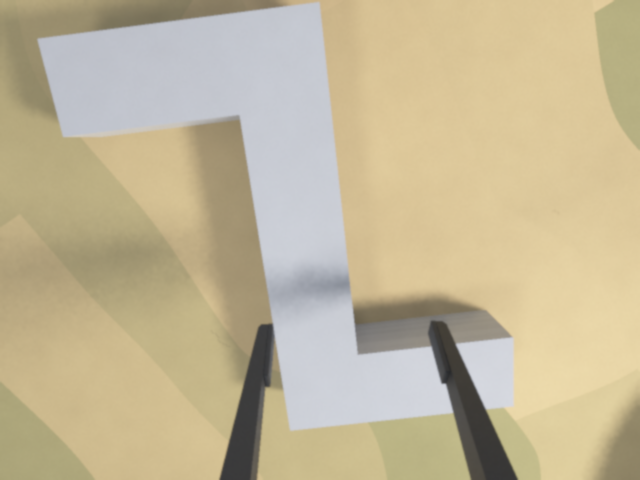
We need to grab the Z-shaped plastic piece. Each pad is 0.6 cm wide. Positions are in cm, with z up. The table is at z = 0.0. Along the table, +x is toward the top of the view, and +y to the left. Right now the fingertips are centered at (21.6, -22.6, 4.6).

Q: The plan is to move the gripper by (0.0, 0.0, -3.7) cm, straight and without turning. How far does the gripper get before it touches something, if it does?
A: About 2.1 cm

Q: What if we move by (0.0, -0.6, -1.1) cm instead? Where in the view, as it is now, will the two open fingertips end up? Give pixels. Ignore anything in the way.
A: (294, 314) and (437, 312)

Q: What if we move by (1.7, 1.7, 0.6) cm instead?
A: (211, 283) and (378, 280)

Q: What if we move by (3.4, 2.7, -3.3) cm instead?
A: (205, 203) and (336, 201)

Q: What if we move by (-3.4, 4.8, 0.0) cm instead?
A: (129, 423) and (275, 421)
